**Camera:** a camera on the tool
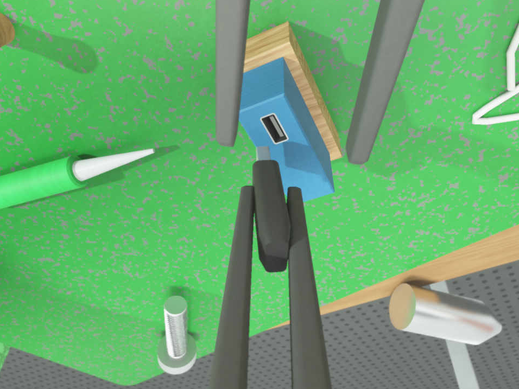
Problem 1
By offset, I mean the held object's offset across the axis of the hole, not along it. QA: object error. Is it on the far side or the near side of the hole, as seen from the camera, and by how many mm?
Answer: Far side, 8 mm
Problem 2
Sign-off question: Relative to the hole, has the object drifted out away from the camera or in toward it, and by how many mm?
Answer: Out away from the camera, 8 mm
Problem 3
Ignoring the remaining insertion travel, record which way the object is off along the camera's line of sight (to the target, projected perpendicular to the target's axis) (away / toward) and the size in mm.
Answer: Away, 8 mm
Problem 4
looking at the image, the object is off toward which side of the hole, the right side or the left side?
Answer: the left side
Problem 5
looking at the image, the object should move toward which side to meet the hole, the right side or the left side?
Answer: the right side
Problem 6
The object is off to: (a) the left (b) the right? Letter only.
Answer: a
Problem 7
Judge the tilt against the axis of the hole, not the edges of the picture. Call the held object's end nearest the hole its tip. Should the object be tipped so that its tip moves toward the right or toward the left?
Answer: Its tip should move toward the right.
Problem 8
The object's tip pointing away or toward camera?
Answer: away
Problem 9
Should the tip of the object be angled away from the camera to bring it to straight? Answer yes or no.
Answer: no
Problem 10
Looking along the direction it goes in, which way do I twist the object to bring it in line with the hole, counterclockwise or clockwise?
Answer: Twist it 26° counterclockwise.
